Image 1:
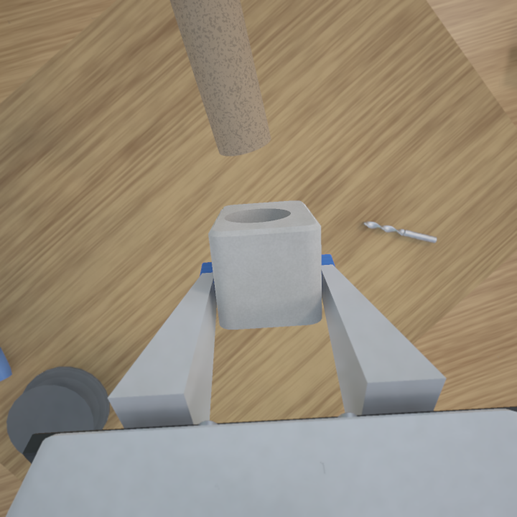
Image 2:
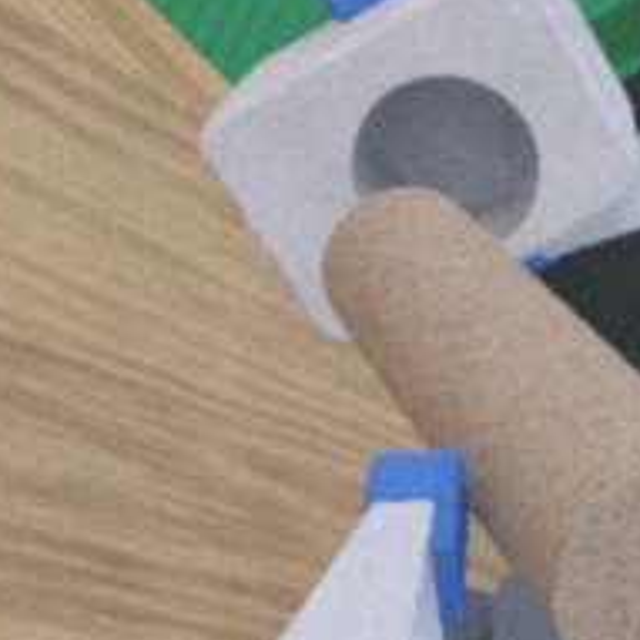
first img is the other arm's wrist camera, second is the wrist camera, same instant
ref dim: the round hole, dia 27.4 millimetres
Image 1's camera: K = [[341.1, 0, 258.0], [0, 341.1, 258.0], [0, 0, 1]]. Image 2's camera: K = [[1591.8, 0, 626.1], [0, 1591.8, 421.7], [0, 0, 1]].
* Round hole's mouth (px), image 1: (257, 215)
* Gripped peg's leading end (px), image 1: (244, 144)
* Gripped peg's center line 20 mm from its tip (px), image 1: (230, 92)
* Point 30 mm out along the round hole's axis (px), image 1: (251, 138)
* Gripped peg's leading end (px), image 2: (403, 267)
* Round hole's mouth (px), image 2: (446, 169)
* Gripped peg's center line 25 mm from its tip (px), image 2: (459, 332)
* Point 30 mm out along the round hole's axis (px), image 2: (430, 230)
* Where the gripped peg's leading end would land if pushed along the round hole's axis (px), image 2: (420, 207)
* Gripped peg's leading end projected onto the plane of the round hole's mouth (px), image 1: (250, 212)
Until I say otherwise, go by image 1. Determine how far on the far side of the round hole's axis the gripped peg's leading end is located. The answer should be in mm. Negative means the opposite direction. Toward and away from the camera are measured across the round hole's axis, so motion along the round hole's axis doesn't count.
6
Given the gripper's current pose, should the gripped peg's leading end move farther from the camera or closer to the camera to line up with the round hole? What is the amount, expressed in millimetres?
6 mm closer
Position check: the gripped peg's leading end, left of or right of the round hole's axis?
Left
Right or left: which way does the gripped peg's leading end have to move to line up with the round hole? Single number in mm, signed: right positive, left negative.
3
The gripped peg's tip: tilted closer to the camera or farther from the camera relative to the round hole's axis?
Farther
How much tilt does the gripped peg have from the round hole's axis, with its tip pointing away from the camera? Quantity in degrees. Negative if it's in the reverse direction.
17
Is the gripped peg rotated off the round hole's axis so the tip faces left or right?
Right
